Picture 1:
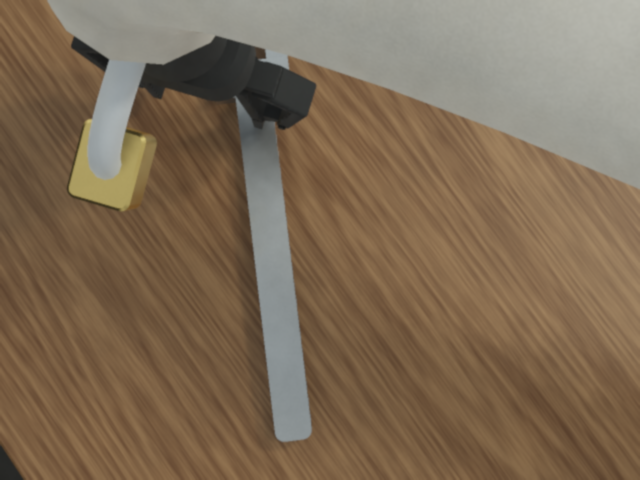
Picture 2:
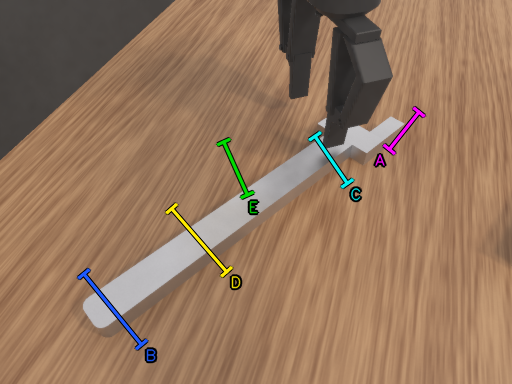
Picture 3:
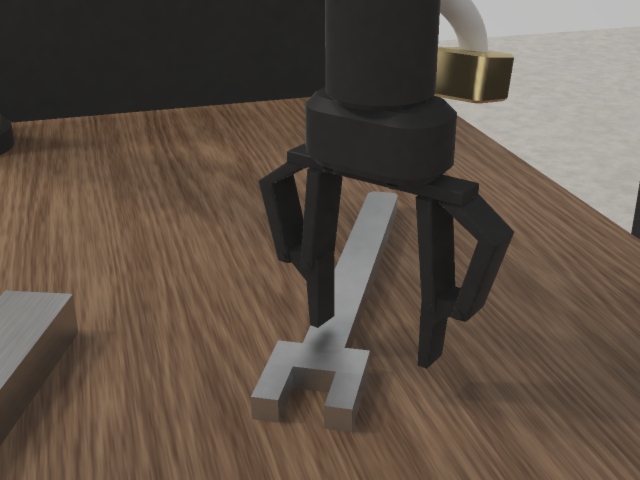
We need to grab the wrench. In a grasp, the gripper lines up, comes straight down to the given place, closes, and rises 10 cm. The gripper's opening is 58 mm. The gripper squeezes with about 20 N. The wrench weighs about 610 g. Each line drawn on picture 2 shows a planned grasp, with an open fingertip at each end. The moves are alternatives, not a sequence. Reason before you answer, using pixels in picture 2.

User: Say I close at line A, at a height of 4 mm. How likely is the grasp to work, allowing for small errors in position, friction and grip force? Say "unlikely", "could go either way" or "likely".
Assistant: Open fingertips: (389, 149) and (419, 112)
Way in: a finger hits the wrench at (381, 139).
Answer: unlikely

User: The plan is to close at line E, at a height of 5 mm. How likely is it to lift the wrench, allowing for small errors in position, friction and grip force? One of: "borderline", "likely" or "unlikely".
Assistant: Open fingertips: (223, 141) and (247, 194)
Way in: a finger hits the wrench at (257, 185).
Answer: unlikely
